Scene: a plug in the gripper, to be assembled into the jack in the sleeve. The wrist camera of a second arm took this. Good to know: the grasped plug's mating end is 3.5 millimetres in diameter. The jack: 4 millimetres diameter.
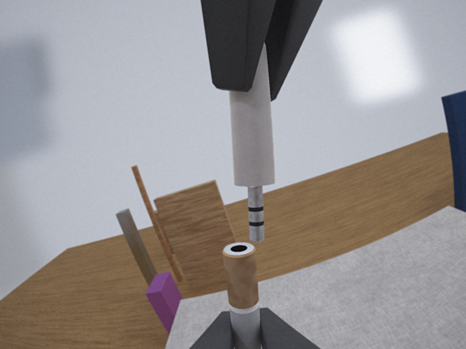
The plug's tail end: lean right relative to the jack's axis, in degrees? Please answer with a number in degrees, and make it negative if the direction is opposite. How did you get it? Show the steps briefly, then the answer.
Tip at (257, 240)
30 mm back along its center line: (250, 114)
If it were straight, that would be at (247, 114)
The difference has a component of 4.1 px right
At about 4.4 px/mm, that's 4.1 / 4.4 = 0.9 mm
Its tail end leans asin(0.9 / 30) = 2° that way, so its tip points left
So: 2
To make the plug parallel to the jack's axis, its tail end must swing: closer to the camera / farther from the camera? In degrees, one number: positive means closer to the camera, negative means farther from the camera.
4
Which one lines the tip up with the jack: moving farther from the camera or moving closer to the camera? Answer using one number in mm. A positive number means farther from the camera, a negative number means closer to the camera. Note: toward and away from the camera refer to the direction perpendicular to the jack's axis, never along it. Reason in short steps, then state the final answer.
Tip at (257, 240), jack at (238, 248)
Gap along the axis ≈ 0.5 mm
Pushed straight in, it lands at (257, 242)
Its miss has a component of 4.5 px farther from the camera
Scale that way ≈ 1.71 px/mm
Offset = 4.5 / 1.71 = 2.6 mm
So: -2.6
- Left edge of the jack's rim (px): (230, 249)
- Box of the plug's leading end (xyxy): [252, 239, 262, 242]
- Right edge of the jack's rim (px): (247, 247)
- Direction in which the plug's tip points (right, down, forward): [0.06, 0.99, 0.08]
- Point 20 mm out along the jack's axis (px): (231, 163)
